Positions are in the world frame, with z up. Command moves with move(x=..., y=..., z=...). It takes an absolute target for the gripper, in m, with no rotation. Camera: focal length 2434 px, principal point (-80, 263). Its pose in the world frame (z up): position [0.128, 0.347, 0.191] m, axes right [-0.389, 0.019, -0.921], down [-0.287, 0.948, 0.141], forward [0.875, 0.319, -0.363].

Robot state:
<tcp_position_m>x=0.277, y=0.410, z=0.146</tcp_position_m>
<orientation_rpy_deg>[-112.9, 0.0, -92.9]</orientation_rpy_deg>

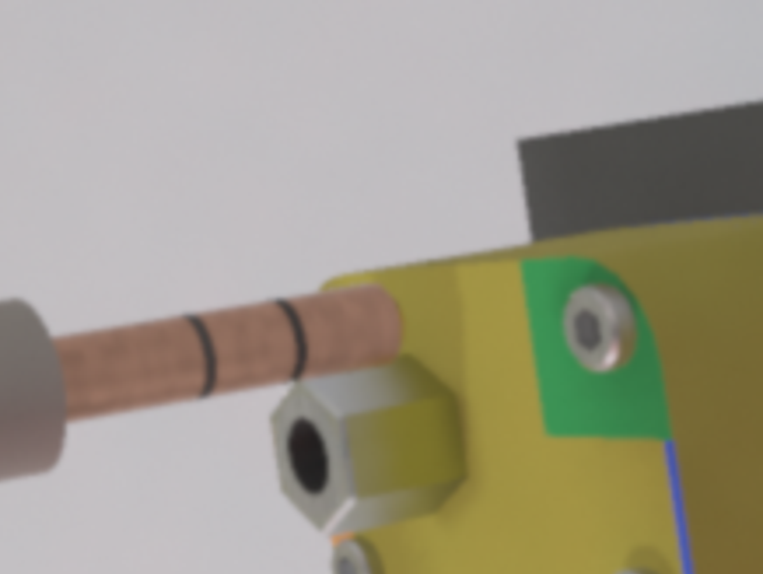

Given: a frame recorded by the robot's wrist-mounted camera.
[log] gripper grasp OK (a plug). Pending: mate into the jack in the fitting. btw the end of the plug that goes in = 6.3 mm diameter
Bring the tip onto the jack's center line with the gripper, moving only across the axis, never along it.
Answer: move(x=0.294, y=0.428, z=0.146)
